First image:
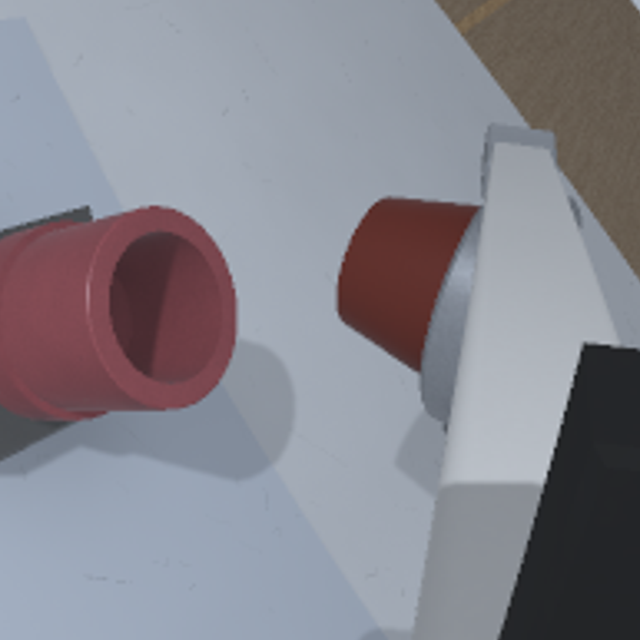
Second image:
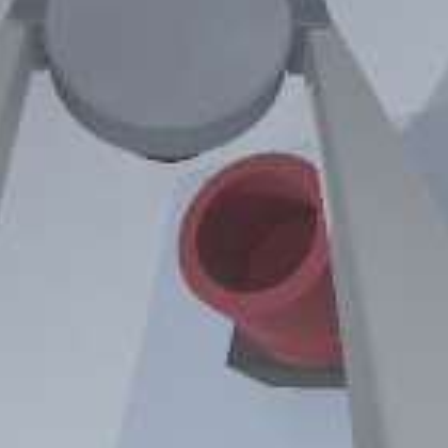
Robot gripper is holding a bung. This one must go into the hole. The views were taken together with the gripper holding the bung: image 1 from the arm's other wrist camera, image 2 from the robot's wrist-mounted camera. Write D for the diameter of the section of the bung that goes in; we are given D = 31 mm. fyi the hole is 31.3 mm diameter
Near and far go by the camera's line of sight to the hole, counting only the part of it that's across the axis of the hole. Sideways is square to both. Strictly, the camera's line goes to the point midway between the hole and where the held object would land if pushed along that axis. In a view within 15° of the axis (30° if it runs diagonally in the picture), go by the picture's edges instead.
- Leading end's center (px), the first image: (371, 261)
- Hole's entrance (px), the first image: (168, 307)
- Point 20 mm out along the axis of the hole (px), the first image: (239, 297)
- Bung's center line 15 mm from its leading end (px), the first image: (446, 288)
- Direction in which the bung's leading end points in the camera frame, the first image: [-0.90, -0.31, 0.32]
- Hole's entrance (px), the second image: (255, 230)
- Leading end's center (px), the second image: (168, 108)
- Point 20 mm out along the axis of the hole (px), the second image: (218, 198)
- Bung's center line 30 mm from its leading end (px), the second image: (167, 21)
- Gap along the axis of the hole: 45 mm
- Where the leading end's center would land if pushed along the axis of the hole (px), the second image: (257, 195)
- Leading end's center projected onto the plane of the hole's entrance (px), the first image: (196, 289)
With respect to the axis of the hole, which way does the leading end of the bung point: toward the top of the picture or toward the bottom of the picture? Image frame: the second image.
Down
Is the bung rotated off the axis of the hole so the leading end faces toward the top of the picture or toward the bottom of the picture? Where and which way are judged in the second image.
Down
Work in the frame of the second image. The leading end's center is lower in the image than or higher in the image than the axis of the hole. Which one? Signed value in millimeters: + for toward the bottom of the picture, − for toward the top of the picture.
-6
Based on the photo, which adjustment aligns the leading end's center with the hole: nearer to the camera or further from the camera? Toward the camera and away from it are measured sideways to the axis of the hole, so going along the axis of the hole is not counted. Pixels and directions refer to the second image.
Nearer
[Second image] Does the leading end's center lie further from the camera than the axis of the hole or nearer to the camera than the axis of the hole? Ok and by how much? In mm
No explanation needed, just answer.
Further, 7 mm
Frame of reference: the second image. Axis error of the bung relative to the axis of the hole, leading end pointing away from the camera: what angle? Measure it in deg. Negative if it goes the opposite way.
20
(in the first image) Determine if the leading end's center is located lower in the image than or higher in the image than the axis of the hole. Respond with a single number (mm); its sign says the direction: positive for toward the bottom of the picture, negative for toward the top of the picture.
-3
